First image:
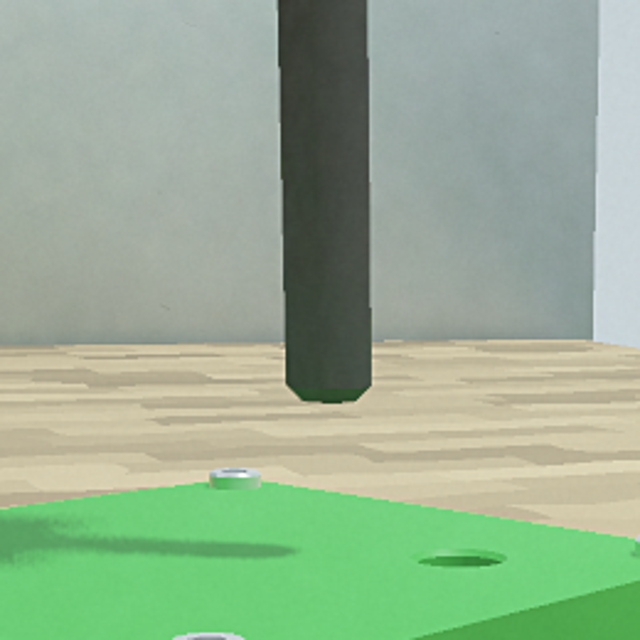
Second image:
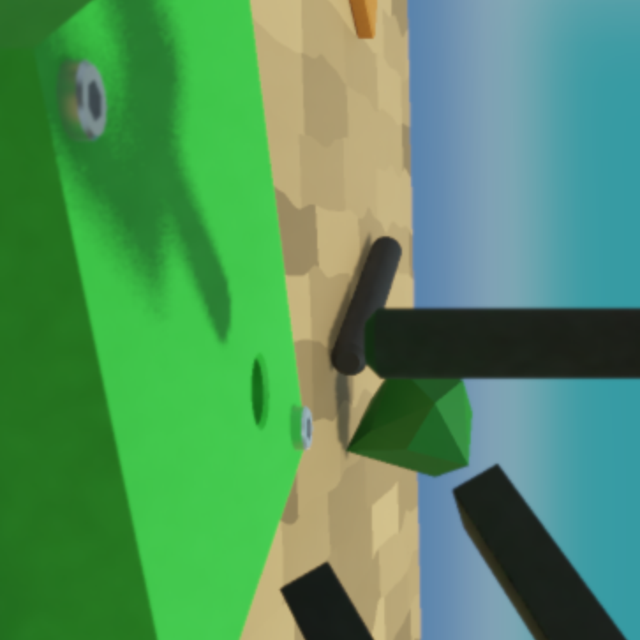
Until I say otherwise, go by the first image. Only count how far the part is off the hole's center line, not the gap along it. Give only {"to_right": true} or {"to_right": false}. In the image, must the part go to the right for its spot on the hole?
{"to_right": true}

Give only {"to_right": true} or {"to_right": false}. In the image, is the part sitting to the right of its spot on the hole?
{"to_right": false}
